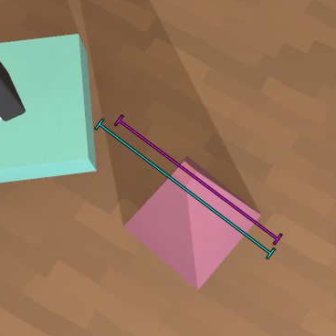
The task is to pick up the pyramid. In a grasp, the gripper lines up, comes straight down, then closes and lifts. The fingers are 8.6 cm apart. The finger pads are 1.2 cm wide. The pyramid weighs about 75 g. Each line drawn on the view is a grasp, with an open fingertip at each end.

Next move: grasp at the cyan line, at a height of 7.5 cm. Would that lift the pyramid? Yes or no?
Yes
